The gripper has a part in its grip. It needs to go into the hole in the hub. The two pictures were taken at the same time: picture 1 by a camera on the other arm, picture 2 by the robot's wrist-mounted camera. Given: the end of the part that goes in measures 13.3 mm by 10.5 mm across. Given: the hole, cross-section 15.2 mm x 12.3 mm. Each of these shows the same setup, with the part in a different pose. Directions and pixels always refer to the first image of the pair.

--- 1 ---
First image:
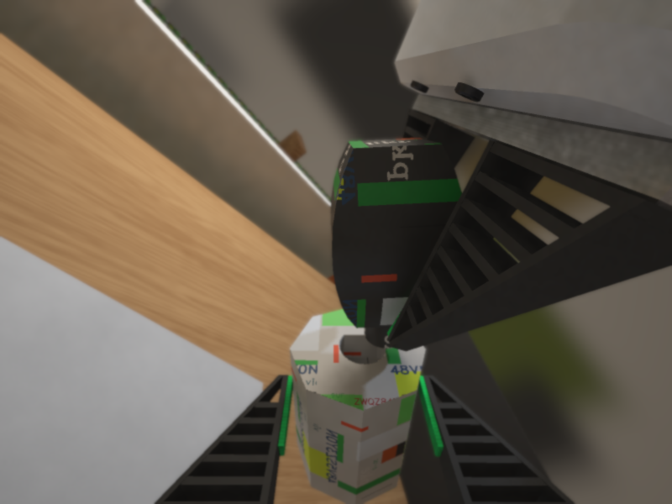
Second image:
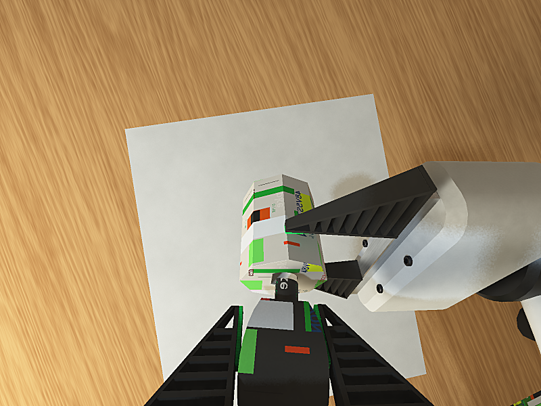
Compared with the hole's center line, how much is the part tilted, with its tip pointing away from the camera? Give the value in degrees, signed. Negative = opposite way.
-5

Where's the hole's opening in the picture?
(362, 345)

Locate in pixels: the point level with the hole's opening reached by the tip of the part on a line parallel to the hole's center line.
(383, 346)

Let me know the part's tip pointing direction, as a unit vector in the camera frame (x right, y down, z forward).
[0.04, 0.91, 0.41]

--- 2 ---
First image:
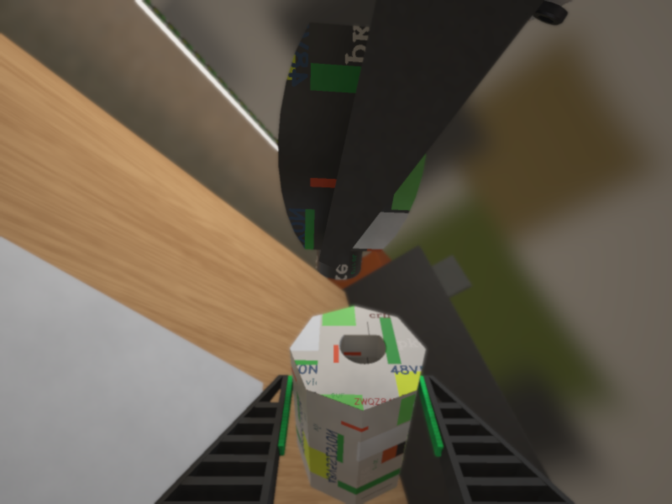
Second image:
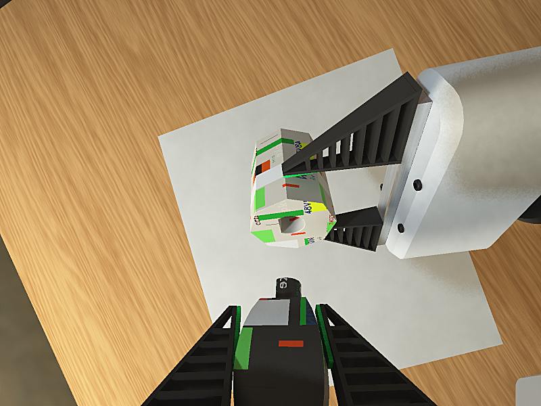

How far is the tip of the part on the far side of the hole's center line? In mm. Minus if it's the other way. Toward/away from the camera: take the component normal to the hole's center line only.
4

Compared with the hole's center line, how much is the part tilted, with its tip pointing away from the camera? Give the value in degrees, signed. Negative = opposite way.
-5

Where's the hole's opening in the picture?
(362, 345)

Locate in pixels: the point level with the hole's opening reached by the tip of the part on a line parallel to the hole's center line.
(337, 335)

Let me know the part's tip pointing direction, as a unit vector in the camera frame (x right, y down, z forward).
[-0.06, 0.90, 0.42]

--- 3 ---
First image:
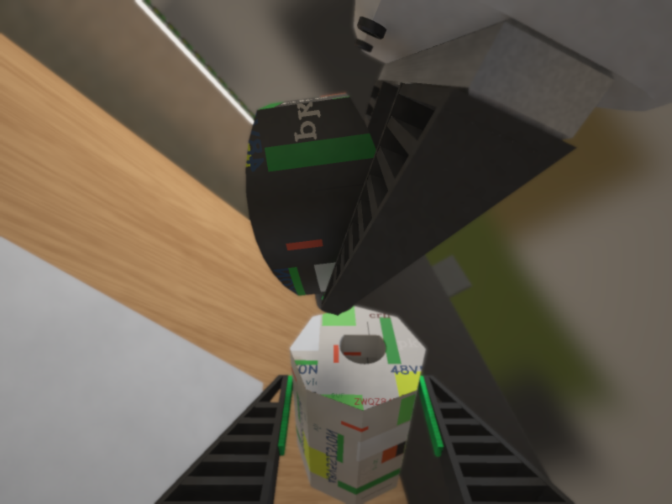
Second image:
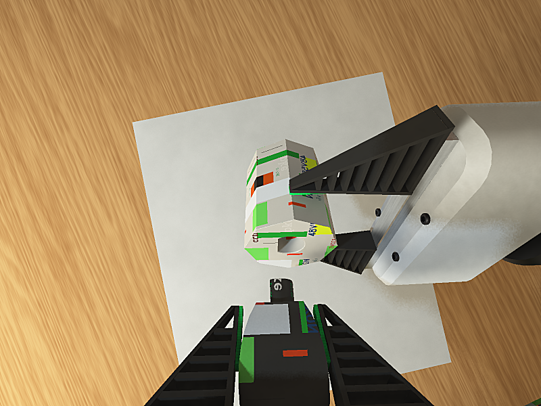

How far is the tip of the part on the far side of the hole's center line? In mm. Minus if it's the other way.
5

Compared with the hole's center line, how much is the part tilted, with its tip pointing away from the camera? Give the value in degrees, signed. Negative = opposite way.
1

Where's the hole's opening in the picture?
(362, 345)

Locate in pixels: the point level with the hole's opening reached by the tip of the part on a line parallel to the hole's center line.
(336, 334)

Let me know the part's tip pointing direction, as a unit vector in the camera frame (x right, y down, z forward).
[0.13, 0.86, 0.49]

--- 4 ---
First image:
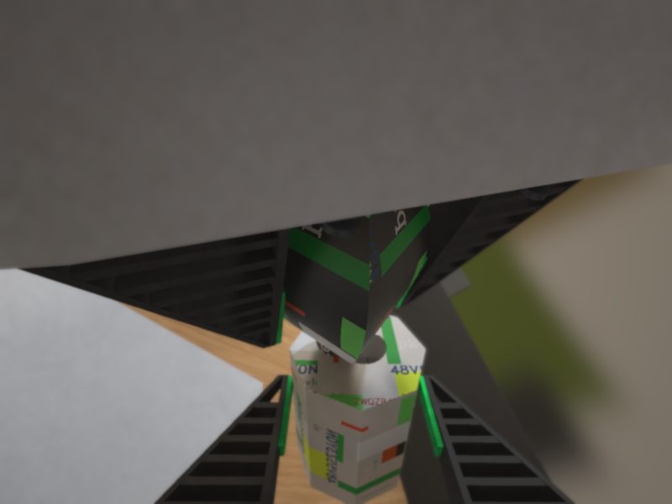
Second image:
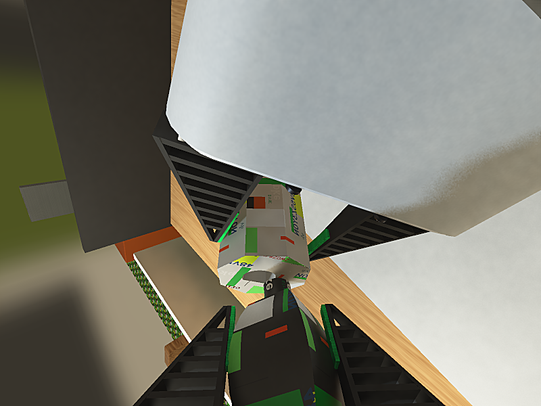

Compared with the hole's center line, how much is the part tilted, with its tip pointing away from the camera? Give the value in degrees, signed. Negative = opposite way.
14

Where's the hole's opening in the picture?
(362, 345)

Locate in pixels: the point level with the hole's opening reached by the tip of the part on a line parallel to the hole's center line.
(335, 344)

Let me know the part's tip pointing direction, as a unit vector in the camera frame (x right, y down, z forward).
[-0.05, 0.73, 0.68]

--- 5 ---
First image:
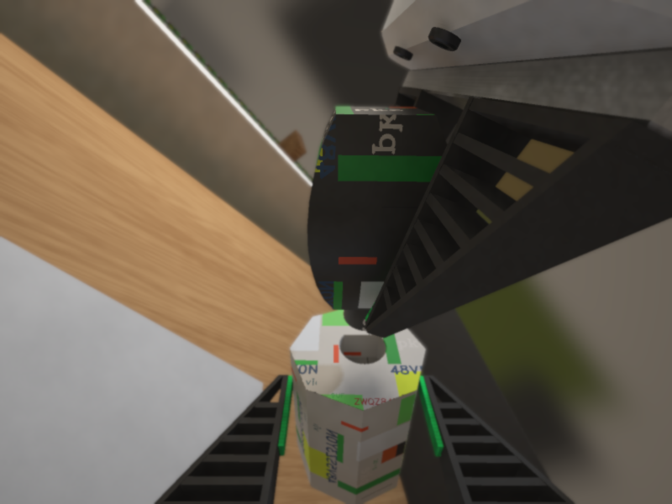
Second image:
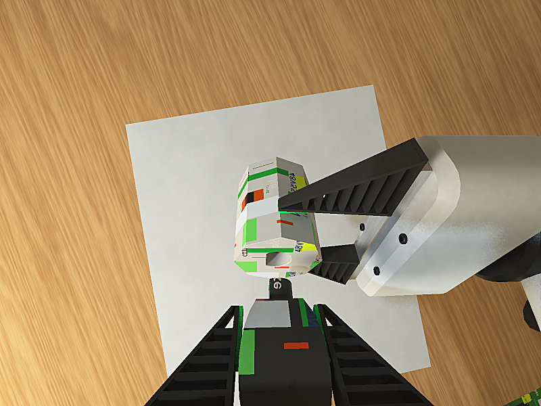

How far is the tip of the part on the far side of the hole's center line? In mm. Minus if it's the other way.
0

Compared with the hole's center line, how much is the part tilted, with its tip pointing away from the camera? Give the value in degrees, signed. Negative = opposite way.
0

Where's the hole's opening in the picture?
(362, 345)

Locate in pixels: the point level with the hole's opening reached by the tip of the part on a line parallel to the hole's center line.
(362, 345)

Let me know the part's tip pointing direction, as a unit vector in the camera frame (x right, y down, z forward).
[-0.01, 0.87, 0.49]

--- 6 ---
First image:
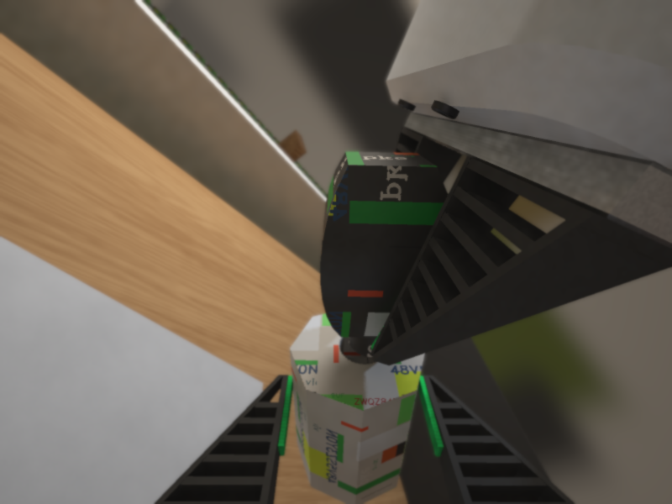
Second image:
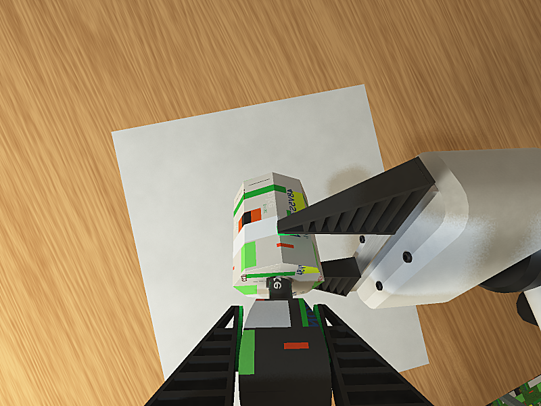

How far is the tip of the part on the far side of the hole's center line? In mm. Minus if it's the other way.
0

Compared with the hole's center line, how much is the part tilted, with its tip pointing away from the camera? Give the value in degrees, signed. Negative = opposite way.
-3

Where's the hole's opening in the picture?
(362, 345)

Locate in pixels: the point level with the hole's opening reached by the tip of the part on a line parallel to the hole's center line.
(368, 345)

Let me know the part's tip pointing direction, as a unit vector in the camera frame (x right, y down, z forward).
[-0.02, 0.89, 0.45]
